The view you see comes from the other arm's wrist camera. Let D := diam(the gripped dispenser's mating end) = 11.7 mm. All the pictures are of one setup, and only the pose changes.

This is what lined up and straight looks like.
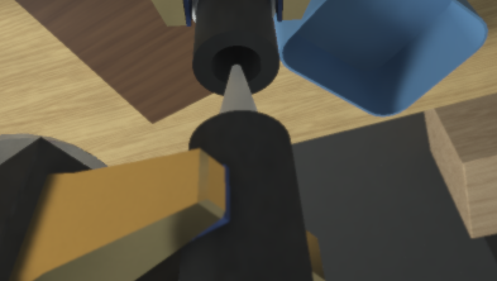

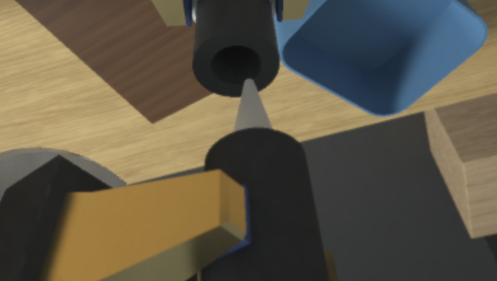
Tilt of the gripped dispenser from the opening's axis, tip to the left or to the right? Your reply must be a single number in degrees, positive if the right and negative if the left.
0

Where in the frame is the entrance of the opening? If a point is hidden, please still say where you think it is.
(236, 65)

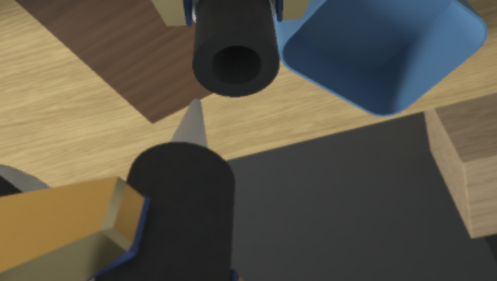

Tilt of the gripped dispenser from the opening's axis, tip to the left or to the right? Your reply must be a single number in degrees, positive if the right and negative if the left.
4

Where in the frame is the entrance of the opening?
(236, 65)

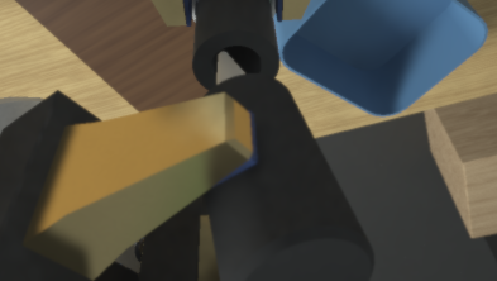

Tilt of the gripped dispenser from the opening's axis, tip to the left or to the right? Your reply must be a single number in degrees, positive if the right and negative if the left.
-11

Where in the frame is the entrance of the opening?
(236, 65)

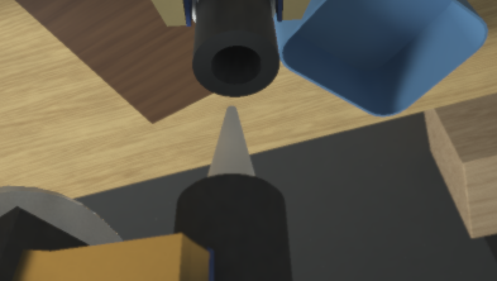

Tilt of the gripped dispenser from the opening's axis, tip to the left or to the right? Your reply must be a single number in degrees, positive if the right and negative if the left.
2

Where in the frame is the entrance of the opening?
(236, 65)

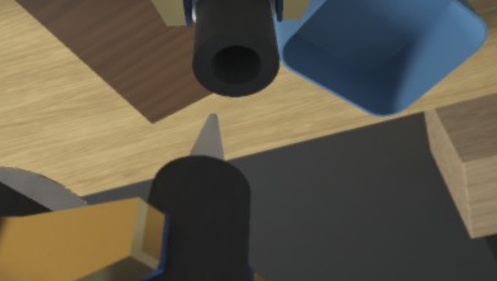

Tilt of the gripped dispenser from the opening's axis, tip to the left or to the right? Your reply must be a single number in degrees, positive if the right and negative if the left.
5

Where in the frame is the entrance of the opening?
(236, 65)

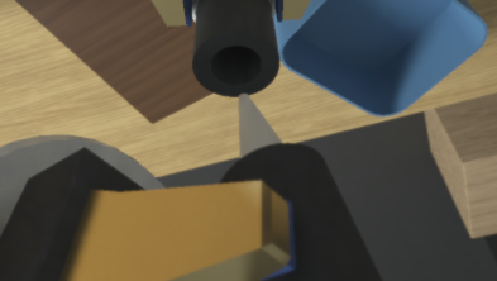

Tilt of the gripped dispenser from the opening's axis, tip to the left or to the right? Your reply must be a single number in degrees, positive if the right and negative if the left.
-11

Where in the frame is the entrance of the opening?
(236, 65)

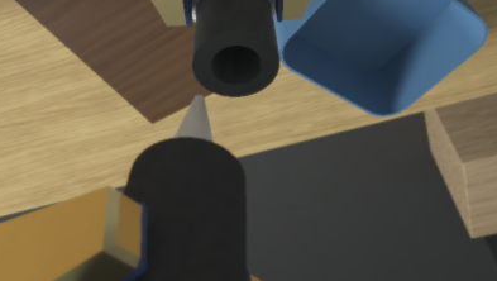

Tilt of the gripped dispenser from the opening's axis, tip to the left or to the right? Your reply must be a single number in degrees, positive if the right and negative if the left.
3

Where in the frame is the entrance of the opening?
(236, 65)
